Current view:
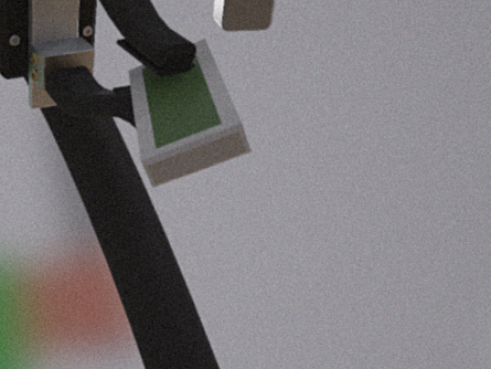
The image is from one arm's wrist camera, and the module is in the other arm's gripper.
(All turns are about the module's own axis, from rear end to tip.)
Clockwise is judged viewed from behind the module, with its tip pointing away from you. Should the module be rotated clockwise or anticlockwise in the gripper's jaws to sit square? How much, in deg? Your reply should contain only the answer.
Anticlockwise, 27 degrees
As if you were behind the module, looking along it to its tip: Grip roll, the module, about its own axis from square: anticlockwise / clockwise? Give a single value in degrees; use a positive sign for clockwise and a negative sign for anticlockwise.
27
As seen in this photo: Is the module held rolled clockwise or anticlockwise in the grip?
Anticlockwise
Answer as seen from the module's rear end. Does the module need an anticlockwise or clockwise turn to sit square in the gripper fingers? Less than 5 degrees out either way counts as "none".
Anticlockwise
